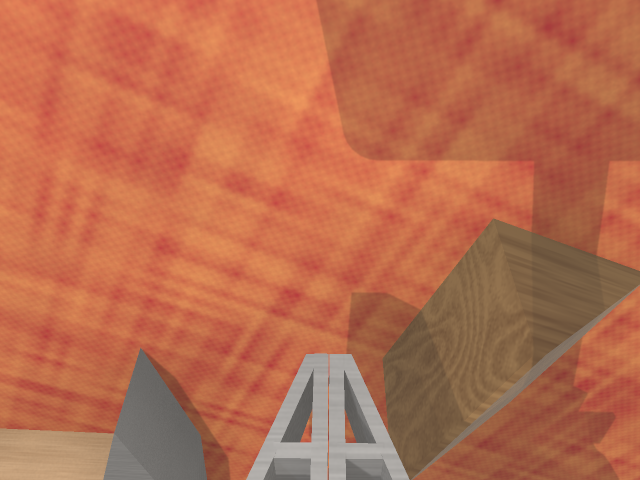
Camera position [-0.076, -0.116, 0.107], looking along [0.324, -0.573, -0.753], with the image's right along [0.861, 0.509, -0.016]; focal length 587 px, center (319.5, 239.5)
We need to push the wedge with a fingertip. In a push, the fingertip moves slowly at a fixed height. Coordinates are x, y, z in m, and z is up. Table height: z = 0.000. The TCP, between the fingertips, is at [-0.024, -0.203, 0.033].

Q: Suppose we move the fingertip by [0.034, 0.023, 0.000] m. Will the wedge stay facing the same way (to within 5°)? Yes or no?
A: No

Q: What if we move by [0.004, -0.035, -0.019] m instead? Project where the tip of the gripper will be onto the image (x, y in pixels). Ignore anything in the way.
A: [275, 383]

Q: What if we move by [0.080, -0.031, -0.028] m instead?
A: [494, 426]

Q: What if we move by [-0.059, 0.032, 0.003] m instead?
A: [90, 135]
